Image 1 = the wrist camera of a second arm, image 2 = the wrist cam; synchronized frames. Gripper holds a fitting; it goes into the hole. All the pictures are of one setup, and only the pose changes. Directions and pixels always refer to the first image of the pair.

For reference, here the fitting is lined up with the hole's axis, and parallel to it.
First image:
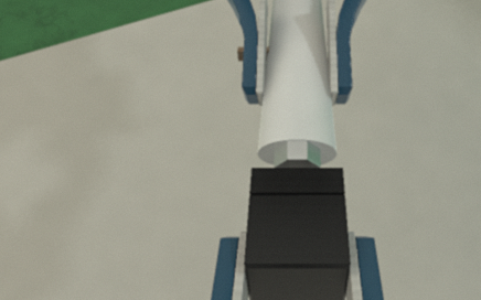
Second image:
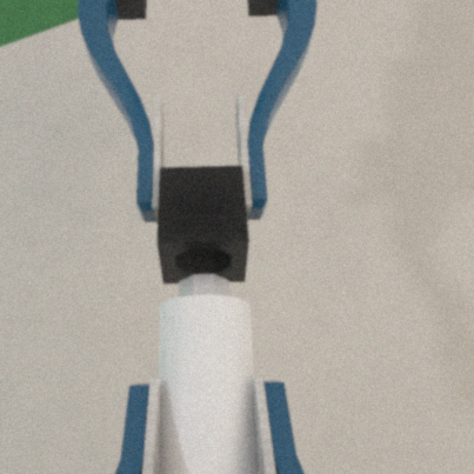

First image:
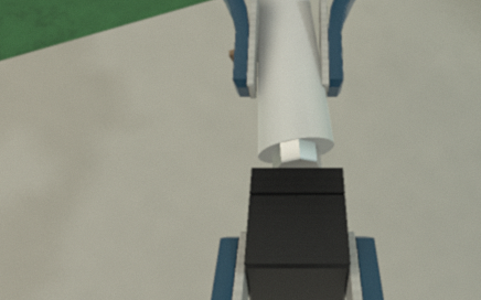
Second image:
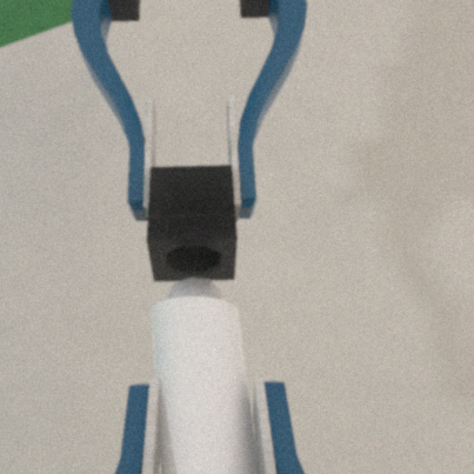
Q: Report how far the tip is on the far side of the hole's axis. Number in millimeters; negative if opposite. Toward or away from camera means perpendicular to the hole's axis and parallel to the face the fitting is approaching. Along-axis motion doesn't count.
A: 1.6
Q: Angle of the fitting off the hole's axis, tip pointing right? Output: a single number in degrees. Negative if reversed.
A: 4
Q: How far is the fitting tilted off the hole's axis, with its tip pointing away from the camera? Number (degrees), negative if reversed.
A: 7
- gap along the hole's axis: 7.7 mm

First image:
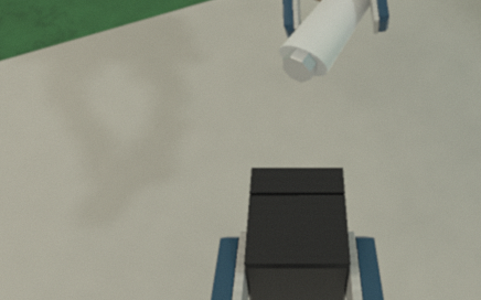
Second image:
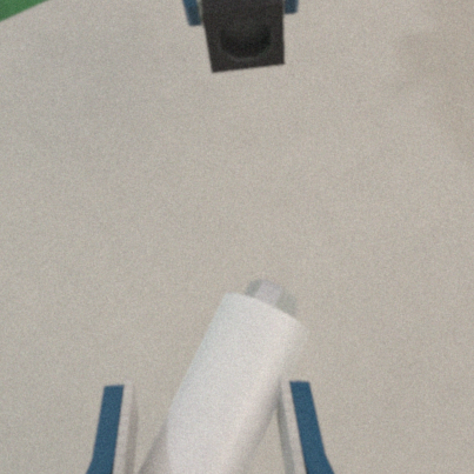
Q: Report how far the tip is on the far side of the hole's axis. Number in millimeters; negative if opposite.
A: 25.3
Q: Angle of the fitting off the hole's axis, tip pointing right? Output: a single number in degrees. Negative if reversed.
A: -29
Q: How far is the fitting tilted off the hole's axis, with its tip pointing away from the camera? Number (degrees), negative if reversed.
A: 1
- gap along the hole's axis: 67.5 mm
